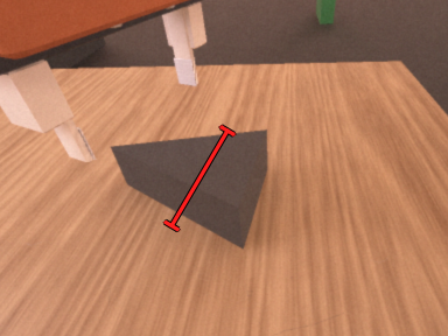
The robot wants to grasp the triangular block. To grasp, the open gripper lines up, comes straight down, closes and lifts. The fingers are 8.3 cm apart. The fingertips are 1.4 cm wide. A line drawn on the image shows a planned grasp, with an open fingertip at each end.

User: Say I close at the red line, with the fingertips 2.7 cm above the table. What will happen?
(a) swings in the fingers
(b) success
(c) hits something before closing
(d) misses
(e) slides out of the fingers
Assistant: b
